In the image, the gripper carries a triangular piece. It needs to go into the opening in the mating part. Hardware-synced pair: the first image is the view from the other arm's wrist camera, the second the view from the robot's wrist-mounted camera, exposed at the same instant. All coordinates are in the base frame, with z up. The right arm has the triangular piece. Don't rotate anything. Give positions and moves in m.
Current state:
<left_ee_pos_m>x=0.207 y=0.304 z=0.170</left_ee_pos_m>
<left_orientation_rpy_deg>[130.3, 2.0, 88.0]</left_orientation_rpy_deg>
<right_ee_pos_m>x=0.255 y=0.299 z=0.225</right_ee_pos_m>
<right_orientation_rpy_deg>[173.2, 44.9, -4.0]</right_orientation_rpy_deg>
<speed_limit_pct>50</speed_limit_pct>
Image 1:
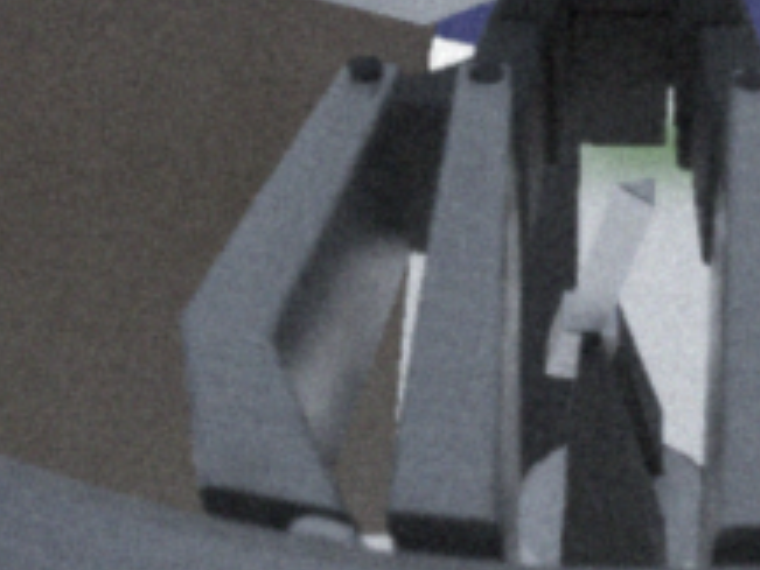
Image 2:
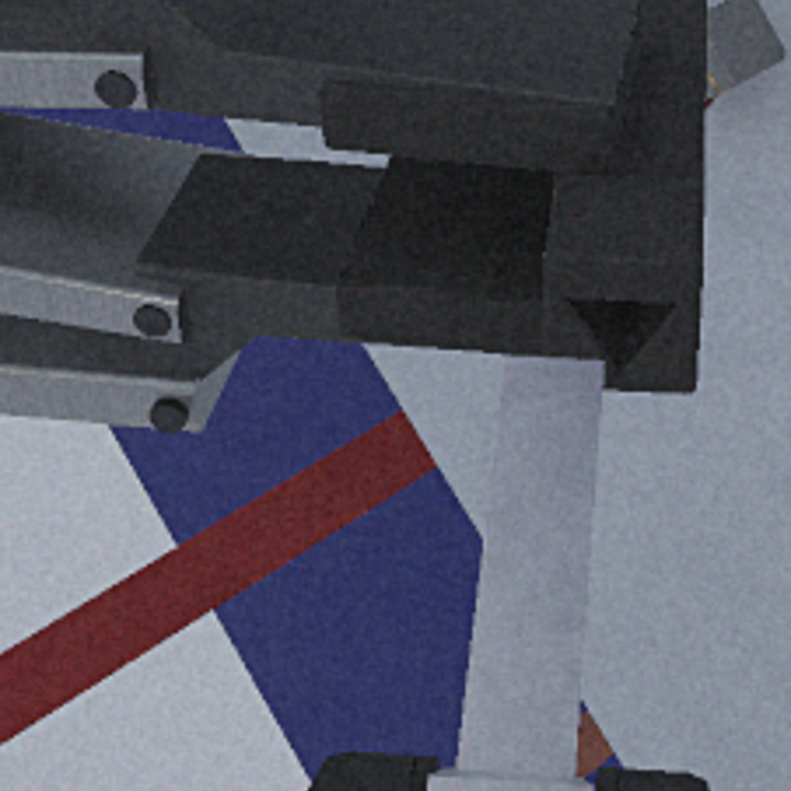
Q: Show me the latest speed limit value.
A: 50%
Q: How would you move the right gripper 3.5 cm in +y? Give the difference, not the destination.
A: x=0.000 y=0.035 z=0.000
